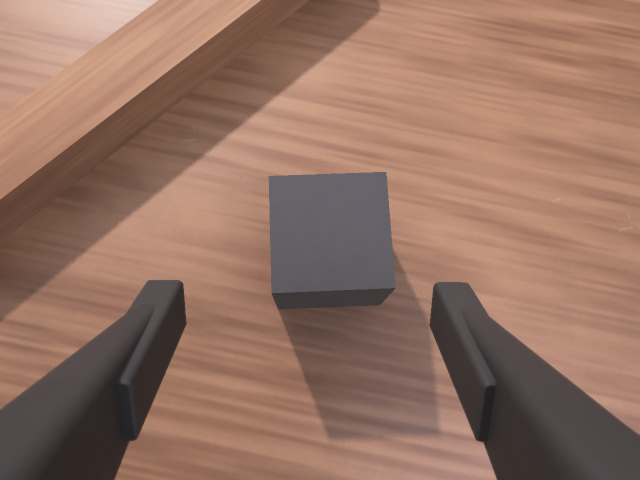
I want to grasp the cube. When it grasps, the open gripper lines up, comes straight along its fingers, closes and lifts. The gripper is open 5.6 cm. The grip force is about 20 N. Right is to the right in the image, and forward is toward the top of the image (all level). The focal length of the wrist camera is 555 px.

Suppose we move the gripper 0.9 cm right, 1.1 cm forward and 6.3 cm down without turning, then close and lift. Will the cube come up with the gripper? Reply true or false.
true

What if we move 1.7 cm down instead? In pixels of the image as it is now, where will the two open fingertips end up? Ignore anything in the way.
(199, 313) and (416, 314)

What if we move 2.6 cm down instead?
(205, 316) and (410, 318)

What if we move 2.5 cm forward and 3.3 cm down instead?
(214, 234) and (403, 236)

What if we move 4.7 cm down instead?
(217, 324) and (398, 326)

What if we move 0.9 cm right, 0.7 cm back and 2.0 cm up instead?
(209, 324) and (504, 326)

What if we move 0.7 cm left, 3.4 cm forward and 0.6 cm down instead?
(170, 172) and (391, 175)
